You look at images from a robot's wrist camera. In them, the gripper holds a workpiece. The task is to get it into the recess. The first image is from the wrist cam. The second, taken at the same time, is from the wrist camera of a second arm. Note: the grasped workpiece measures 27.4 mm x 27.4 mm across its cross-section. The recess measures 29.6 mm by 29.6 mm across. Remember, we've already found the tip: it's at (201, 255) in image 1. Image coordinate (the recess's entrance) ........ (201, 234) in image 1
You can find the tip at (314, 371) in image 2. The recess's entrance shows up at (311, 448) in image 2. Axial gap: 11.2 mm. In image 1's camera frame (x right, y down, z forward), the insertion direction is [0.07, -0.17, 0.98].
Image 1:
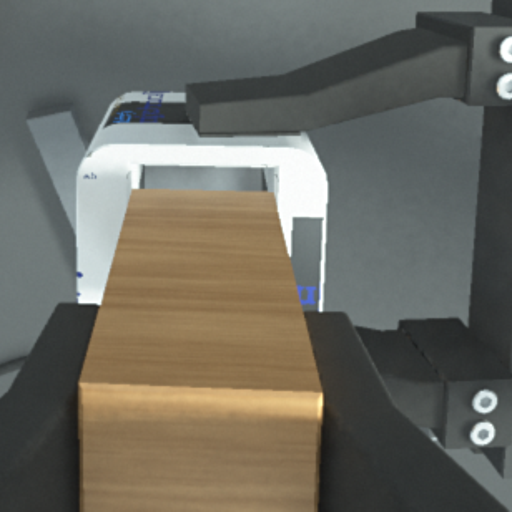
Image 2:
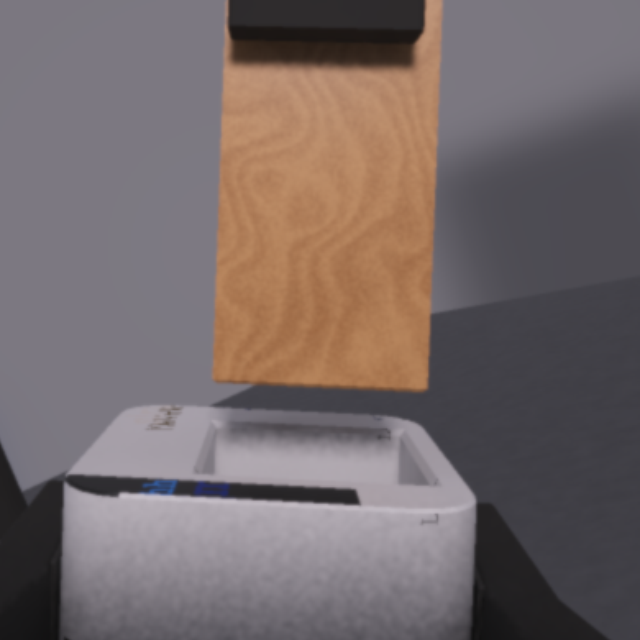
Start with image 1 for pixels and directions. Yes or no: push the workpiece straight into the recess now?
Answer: Yes. It's lined up and straight, so guide it straight in.
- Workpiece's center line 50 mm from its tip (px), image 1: (199, 396)
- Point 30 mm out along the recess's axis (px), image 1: (200, 297)
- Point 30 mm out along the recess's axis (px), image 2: (319, 241)
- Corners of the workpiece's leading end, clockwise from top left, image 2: (228, 354), (393, 361), (422, 392), (216, 382)
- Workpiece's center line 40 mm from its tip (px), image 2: (324, 93)
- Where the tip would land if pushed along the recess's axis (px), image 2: (311, 448)
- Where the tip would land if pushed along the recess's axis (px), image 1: (201, 234)
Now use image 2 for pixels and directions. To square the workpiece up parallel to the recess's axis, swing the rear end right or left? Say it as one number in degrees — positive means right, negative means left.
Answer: 0
